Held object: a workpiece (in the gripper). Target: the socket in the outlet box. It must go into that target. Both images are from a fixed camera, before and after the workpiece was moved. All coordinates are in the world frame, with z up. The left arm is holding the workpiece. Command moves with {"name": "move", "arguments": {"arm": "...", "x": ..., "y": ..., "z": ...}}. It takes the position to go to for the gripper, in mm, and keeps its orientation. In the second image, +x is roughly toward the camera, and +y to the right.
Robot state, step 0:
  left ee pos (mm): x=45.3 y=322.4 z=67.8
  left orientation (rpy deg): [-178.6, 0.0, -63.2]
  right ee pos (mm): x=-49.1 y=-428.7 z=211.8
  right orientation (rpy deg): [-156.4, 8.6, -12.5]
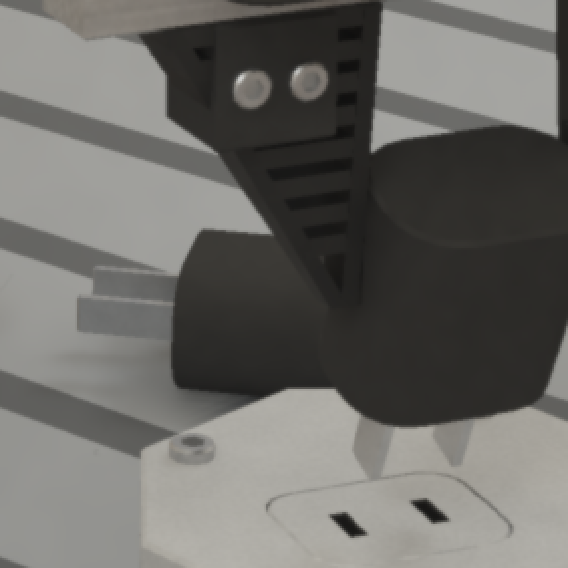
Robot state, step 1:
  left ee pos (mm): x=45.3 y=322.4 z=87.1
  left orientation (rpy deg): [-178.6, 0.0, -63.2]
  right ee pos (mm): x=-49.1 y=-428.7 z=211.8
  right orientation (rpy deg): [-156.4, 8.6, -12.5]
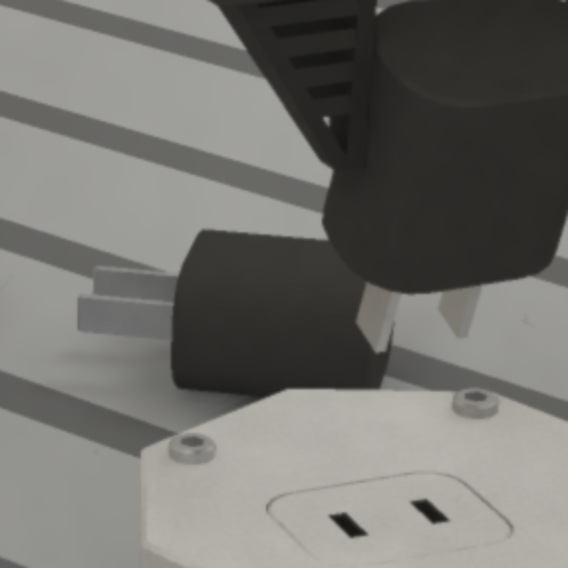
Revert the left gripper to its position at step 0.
{"name": "move", "arguments": {"arm": "left", "x": 45.3, "y": 322.4, "z": 67.8}}
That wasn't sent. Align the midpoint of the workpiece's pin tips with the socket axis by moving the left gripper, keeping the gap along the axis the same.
{"name": "move", "arguments": {"arm": "left", "x": 44.8, "y": 320.5, "z": 87.1}}
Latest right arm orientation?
[-156.4, 8.6, -12.5]
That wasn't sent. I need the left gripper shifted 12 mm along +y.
{"name": "move", "arguments": {"arm": "left", "x": 45.3, "y": 334.4, "z": 87.1}}
